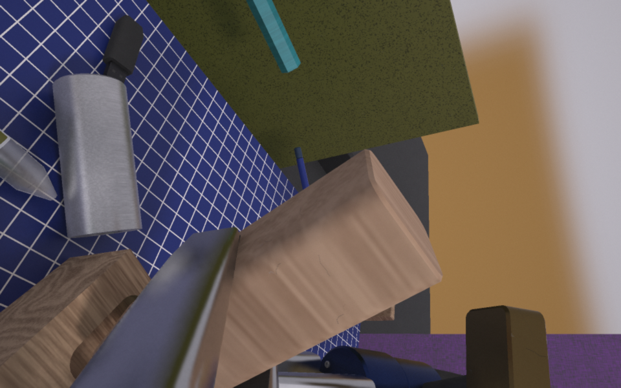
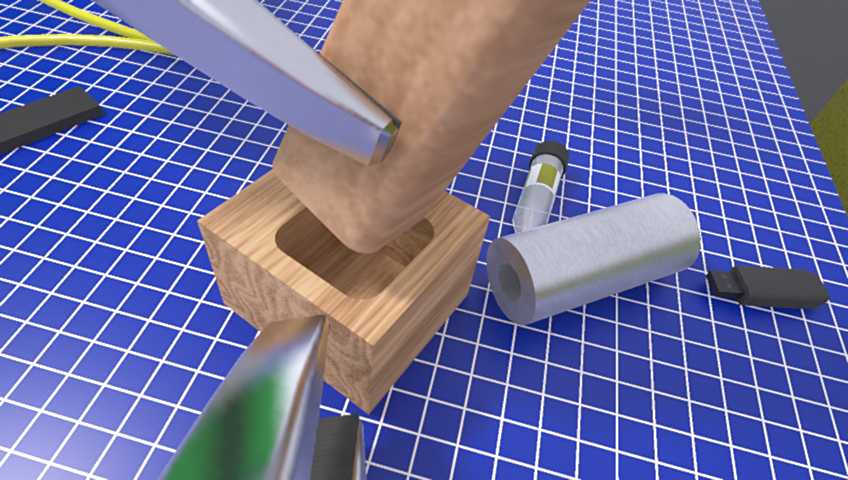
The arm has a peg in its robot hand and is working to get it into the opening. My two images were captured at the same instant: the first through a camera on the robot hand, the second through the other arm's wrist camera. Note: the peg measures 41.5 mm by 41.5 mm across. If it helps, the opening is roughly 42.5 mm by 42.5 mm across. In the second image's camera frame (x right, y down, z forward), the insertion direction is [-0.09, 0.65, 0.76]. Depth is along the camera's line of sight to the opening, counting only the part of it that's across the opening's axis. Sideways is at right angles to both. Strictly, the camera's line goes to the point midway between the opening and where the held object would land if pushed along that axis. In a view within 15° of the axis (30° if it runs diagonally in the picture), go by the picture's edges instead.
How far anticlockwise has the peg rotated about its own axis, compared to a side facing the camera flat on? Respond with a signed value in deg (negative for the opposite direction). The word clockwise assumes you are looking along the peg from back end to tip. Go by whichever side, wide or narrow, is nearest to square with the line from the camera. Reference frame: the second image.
-21

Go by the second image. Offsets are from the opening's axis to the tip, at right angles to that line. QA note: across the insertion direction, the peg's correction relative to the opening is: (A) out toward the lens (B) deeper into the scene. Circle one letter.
A

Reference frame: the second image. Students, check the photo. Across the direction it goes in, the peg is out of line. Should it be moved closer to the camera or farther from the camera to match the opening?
Closer

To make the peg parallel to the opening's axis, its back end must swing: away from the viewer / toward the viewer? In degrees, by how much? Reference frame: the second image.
toward, 1°

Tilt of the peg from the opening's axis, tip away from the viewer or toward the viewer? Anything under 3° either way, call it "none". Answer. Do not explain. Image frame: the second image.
none

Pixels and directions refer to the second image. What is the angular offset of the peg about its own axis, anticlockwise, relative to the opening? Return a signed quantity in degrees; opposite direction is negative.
-1

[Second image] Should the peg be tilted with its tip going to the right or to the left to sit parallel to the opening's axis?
right
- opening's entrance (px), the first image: (128, 355)
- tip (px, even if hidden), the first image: (147, 359)
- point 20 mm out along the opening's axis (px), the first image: (158, 356)
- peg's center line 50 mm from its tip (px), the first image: (234, 308)
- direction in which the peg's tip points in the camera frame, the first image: [-0.80, 0.52, 0.29]
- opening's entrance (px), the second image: (356, 233)
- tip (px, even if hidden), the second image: (353, 190)
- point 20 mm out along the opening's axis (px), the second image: (356, 190)
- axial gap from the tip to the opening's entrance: 16.9 mm
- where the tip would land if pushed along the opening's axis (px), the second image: (353, 226)
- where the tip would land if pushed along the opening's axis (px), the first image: (121, 358)
